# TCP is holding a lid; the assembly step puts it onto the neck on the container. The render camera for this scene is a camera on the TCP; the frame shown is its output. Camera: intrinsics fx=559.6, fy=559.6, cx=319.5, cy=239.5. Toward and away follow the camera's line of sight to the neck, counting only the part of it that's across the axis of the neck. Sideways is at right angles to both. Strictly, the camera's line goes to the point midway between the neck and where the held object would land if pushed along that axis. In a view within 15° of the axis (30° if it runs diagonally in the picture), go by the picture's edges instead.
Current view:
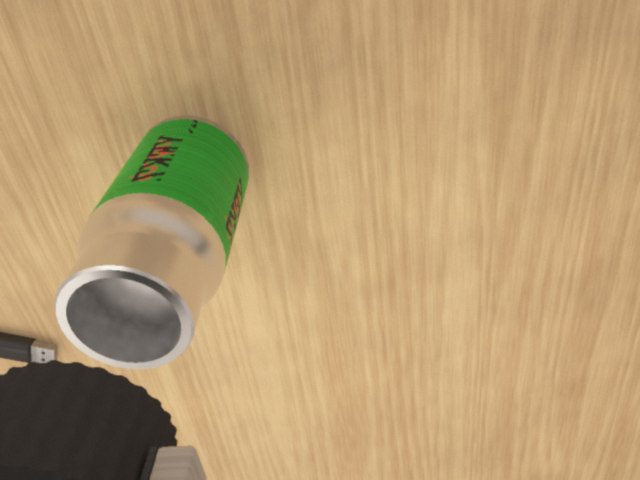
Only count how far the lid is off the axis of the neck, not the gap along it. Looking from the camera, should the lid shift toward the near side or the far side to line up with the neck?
Near side

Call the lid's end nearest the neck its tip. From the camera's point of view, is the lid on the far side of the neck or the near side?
The far side

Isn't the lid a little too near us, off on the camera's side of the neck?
No

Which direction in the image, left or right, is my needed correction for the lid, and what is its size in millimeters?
Left, 0.9 mm
